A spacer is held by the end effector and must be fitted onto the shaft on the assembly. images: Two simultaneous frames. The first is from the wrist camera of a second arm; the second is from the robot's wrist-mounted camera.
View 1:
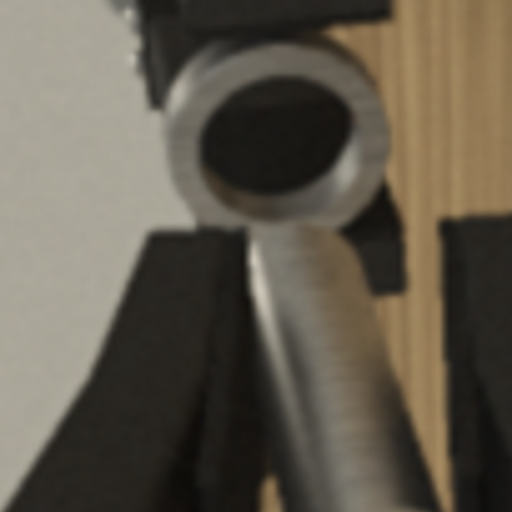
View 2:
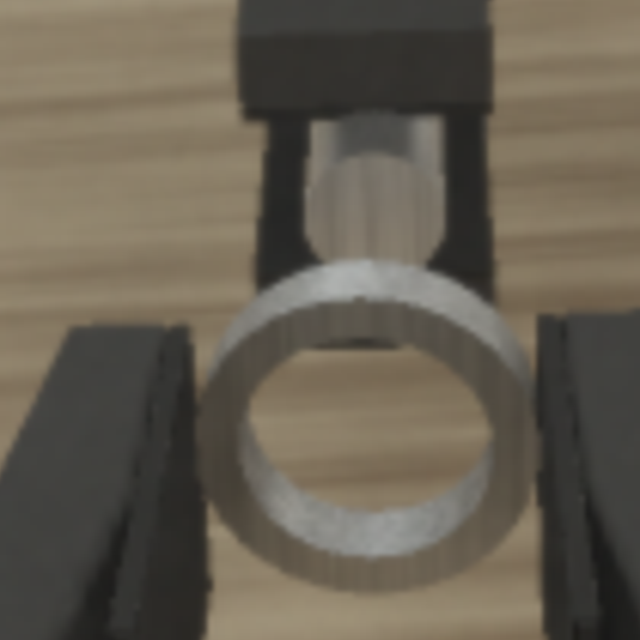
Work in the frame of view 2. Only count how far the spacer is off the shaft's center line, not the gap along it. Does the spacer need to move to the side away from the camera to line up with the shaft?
No
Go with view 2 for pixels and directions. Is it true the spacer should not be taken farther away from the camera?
Yes
